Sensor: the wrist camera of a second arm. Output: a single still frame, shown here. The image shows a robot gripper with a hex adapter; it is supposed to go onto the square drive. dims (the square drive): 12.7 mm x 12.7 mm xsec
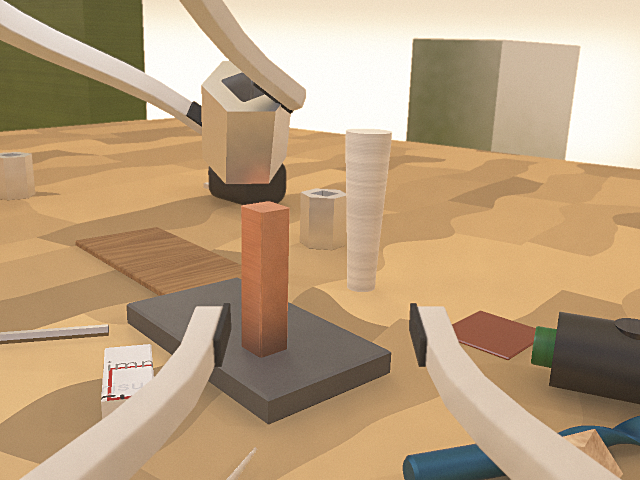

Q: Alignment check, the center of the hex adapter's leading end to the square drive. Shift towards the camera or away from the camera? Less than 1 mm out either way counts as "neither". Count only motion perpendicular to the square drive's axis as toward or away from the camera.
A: towards

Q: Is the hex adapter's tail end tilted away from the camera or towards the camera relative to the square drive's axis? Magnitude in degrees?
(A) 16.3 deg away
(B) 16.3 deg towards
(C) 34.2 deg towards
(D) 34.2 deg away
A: C

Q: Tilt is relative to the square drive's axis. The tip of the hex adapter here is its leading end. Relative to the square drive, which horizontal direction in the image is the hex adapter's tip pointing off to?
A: Left

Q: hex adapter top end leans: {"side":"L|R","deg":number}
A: {"side":"R","deg":2.6}

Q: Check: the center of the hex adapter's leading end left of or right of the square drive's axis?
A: left
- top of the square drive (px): (265, 206)
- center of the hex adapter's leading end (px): (244, 158)
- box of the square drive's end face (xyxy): [240, 201, 290, 212]
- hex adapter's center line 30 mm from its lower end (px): (248, 91)
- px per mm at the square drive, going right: 2.8
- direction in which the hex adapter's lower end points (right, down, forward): [-0.12, 0.63, 0.76]
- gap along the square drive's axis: 15.2 mm
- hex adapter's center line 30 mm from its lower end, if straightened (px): (244, 72)
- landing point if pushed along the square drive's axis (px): (244, 199)
